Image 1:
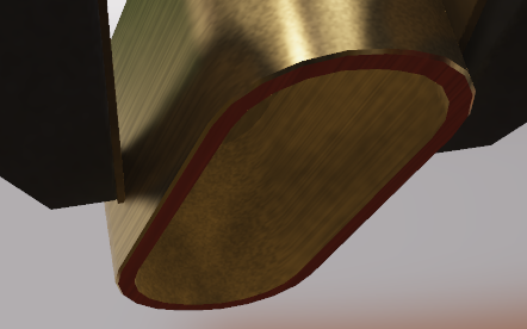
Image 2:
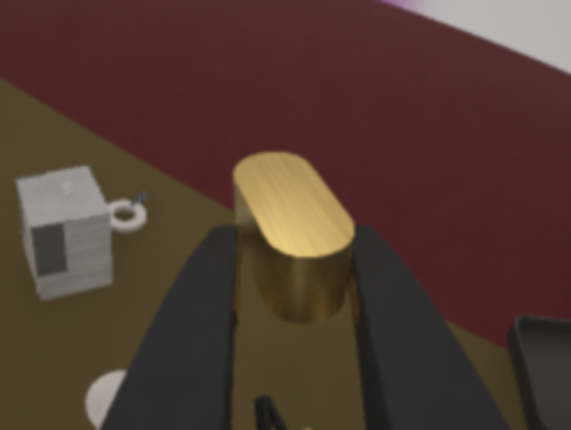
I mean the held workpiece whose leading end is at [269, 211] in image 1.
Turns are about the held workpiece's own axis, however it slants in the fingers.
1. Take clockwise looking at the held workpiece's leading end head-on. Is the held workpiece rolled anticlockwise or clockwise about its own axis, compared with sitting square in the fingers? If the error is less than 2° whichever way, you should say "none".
clockwise
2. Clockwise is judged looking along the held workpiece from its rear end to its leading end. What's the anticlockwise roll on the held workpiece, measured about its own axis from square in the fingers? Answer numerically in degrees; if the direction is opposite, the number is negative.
19
